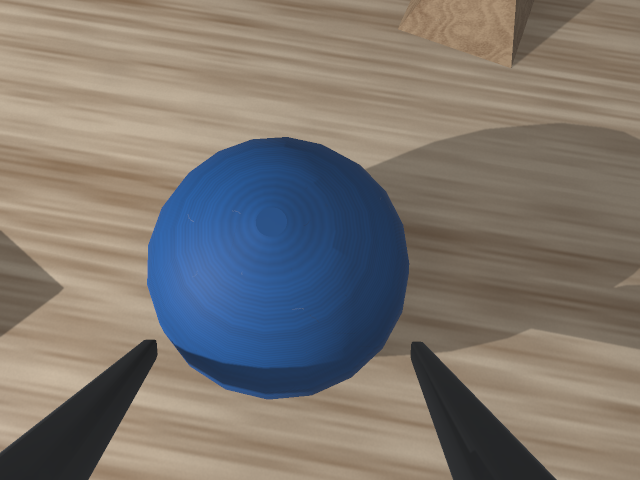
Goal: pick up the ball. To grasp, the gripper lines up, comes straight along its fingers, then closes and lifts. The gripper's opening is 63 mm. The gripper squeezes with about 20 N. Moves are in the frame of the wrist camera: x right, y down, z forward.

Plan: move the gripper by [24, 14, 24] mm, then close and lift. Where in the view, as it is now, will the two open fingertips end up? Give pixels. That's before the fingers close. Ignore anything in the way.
[266, 374] and [474, 375]

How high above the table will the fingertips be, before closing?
15 mm

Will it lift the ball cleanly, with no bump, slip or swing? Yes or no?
No

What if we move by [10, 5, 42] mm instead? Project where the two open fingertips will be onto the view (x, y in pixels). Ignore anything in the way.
[231, 333] and [416, 335]

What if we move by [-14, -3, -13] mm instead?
[70, 346] and [357, 348]
